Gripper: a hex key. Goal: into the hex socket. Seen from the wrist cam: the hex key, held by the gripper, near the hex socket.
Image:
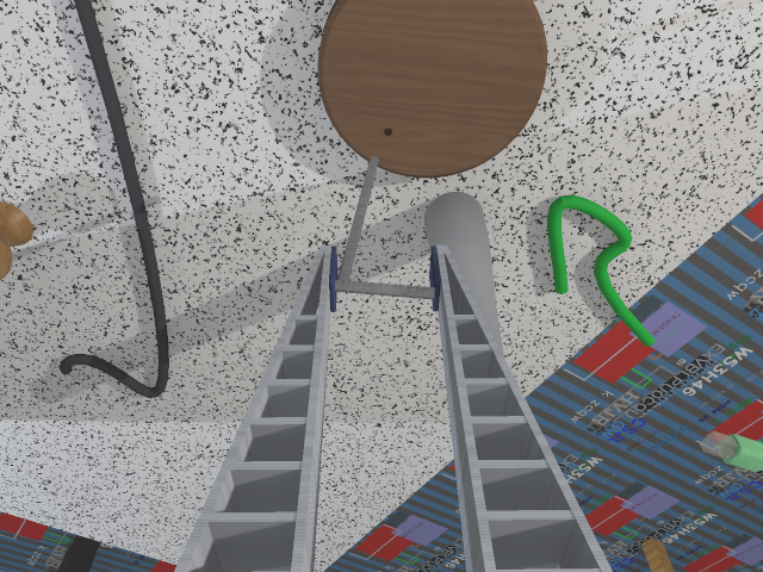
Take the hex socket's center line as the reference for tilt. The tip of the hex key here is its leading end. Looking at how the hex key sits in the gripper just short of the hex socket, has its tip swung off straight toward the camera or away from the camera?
Its tip has swung 2° toward the camera.
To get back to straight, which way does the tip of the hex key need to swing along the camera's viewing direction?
Away from the camera
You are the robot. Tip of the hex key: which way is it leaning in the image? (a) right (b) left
a
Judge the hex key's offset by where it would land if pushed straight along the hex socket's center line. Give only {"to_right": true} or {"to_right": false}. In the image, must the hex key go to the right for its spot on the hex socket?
{"to_right": true}
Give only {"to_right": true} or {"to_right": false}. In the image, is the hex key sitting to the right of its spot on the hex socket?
{"to_right": false}
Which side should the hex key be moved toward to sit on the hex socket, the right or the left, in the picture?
right
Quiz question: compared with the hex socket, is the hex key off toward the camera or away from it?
Toward it
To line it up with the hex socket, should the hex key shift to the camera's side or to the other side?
the other side
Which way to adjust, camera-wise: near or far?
Far.
